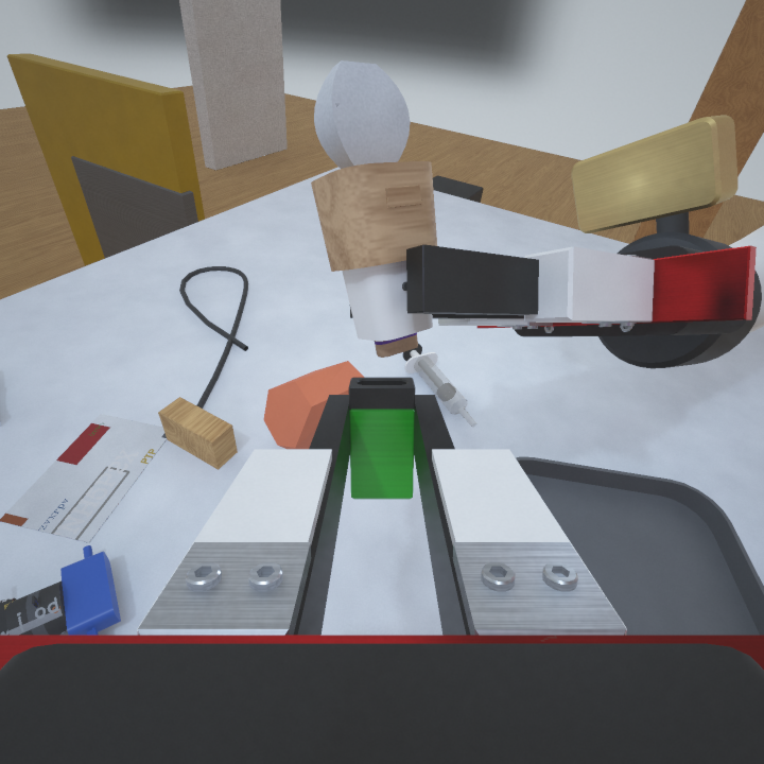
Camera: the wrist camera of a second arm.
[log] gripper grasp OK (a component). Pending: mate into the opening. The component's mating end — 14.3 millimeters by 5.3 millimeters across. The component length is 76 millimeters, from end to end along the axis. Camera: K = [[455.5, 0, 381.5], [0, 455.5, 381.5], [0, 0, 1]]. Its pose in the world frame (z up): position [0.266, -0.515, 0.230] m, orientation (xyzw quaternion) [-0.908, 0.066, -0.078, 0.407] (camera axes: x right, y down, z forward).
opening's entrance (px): [382, 381]
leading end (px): [398, 351]
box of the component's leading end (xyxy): [378, 345, 417, 357]
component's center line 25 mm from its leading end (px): [385, 267]
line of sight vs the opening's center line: 74 deg
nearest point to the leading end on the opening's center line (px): [382, 351]
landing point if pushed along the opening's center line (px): [397, 382]
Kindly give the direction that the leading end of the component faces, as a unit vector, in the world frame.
[0.15, -0.45, -0.88]
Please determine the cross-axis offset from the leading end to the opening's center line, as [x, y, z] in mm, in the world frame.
[-4.7, 1.2, -0.6]
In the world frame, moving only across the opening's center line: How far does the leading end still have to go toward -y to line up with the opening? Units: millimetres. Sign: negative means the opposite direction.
-1.2
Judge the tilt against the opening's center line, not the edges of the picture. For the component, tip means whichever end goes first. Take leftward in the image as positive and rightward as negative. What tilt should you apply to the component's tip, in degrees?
9°
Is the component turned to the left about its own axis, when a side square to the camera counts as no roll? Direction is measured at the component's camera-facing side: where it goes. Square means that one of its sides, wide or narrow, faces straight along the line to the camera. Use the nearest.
no
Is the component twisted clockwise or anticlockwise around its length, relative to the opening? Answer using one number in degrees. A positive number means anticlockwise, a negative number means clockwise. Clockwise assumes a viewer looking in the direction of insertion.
+36
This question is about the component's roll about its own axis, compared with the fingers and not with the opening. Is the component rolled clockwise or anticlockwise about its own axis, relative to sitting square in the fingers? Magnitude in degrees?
clockwise, 1 deg
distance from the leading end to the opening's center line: 4.9 mm
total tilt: 9 deg
